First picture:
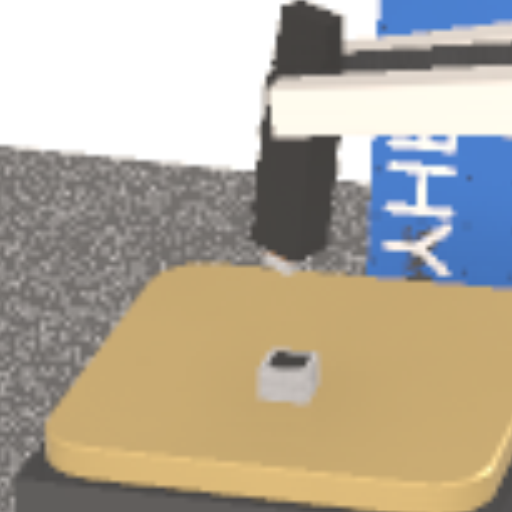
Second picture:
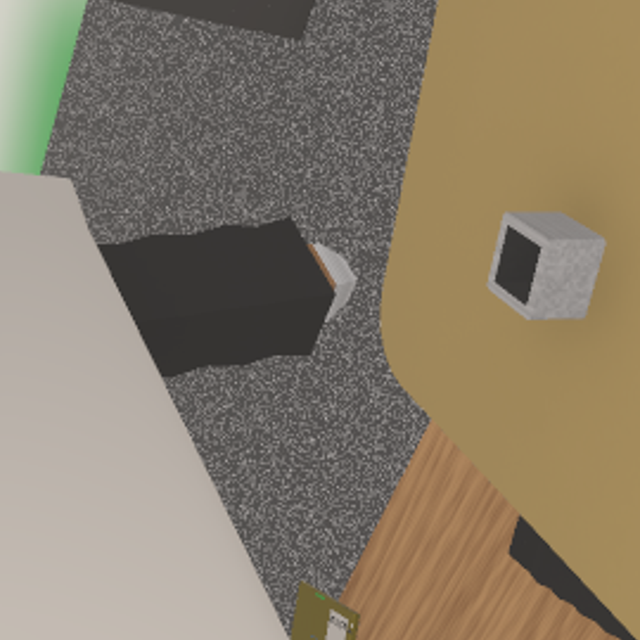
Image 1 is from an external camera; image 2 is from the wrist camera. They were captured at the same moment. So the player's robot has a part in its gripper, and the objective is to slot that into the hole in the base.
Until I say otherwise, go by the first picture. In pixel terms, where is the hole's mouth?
(289, 360)
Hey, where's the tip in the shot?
(286, 269)
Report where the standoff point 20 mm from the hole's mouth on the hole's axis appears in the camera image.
(287, 267)
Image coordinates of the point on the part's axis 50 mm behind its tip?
(311, 34)
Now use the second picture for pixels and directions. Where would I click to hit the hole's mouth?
(516, 265)
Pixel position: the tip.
(345, 279)
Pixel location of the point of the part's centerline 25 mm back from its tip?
(135, 309)
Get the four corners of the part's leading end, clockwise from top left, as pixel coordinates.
(343, 257), (357, 280), (347, 301), (334, 279)
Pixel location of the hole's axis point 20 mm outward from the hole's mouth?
(349, 267)
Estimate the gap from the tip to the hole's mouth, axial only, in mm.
20.3 mm
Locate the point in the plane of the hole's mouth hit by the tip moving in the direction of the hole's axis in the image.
(514, 277)
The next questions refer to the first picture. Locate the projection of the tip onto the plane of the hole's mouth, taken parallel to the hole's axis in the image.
(287, 363)
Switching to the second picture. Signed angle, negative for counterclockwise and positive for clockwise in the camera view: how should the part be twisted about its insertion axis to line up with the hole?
-23.7°
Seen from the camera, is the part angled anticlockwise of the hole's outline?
No
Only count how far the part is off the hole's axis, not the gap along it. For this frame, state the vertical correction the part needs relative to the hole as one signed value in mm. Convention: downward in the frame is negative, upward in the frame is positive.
+1.3 mm
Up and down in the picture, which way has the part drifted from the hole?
Down
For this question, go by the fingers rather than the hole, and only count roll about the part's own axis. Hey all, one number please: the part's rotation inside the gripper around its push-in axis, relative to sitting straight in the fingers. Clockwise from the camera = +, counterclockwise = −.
22.7°
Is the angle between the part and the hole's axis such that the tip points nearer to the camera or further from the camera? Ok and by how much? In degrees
further, 5.2°
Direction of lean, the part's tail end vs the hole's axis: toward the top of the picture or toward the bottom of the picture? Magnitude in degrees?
down, 6.6°
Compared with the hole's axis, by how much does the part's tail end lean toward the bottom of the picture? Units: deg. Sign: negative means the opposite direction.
6.6
